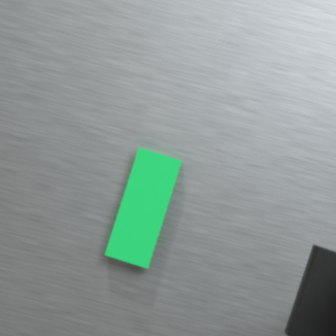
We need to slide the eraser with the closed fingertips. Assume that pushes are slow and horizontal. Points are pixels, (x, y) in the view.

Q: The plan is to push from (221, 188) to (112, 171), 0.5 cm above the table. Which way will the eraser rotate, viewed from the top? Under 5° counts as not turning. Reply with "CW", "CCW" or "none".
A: CCW
